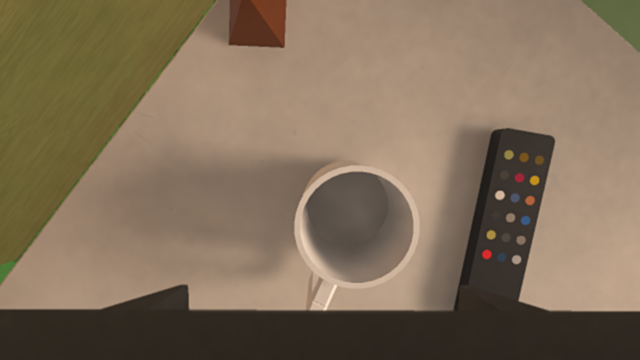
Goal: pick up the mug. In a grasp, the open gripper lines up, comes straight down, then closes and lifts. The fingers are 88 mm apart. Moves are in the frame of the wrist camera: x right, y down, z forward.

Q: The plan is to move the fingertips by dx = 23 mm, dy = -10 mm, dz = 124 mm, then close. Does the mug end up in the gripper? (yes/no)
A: yes

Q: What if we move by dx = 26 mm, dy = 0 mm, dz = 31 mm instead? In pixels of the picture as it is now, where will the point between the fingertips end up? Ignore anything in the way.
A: [385, 279]

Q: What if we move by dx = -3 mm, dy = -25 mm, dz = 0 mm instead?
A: [312, 230]
